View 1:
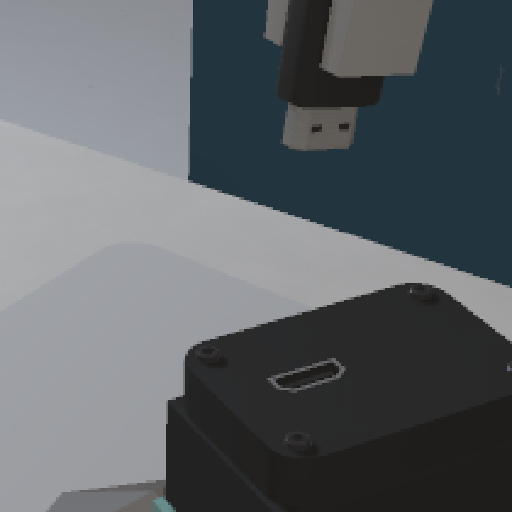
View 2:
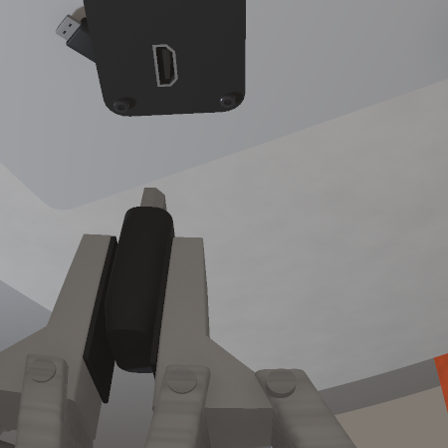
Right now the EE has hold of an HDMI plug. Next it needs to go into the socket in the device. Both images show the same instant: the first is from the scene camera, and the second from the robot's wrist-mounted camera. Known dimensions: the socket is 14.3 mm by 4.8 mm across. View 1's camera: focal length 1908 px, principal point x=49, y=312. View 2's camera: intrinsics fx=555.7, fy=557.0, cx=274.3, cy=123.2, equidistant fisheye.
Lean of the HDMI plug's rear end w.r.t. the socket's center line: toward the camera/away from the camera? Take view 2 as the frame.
Toward
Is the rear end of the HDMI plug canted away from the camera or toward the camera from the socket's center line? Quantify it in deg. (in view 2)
Toward, 9.6 degrees
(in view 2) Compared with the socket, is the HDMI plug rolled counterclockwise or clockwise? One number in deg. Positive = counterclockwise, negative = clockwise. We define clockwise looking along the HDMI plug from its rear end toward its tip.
0.0
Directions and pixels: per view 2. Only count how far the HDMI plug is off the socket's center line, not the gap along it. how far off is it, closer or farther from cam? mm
farther, 0.9 mm
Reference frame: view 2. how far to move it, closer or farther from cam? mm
closer, 0.9 mm
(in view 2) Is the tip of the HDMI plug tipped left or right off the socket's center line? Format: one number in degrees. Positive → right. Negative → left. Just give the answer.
6.1
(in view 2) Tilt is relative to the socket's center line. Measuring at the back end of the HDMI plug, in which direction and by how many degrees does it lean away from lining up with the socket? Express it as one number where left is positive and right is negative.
+6.1°
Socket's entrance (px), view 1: x=309, y=376
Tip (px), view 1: x=319, y=145
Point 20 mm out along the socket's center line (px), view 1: x=315, y=291
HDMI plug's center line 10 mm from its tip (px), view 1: x=328, y=94
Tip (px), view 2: x=157, y=209
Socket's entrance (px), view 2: x=165, y=65
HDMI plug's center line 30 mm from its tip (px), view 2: x=139, y=314
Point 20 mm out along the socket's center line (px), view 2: x=163, y=112
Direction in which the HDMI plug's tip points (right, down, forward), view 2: [-0.03, -0.57, 0.82]
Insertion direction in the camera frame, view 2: [-0.11, -0.70, 0.70]
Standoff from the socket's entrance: 51.7 mm
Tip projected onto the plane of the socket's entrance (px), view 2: x=164, y=68
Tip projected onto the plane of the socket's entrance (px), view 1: x=304, y=376
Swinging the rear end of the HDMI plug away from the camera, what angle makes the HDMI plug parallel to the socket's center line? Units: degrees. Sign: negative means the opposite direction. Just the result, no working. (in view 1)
-9.9
